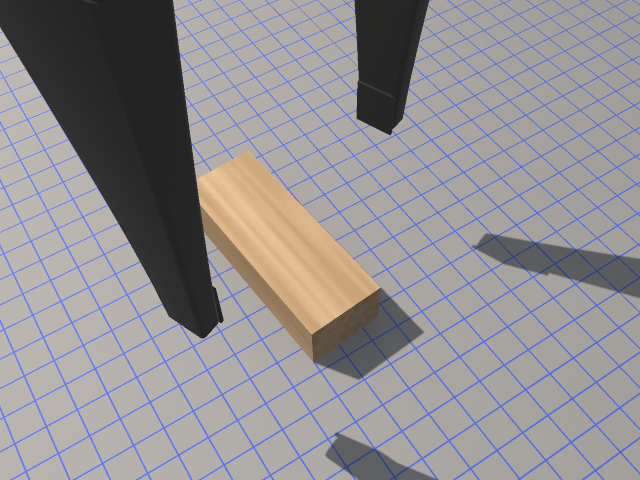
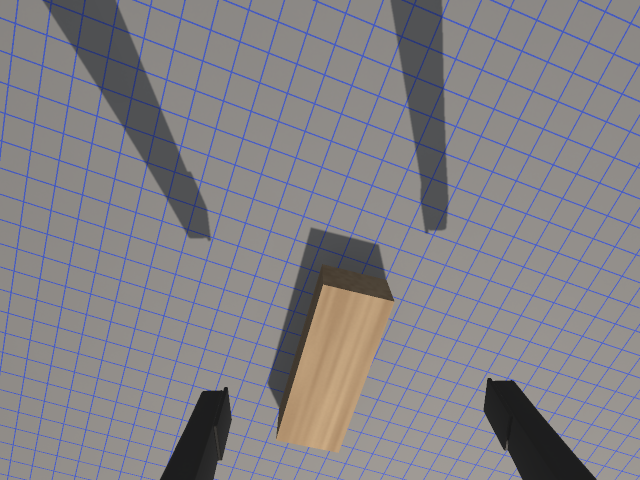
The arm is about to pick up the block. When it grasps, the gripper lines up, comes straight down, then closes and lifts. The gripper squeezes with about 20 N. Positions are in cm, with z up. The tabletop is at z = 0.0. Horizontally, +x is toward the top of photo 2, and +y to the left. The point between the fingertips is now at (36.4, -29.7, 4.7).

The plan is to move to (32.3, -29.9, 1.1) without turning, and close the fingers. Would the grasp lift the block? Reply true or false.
true

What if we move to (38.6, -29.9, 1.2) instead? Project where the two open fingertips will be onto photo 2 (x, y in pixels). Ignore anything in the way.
(247, 282) and (458, 274)
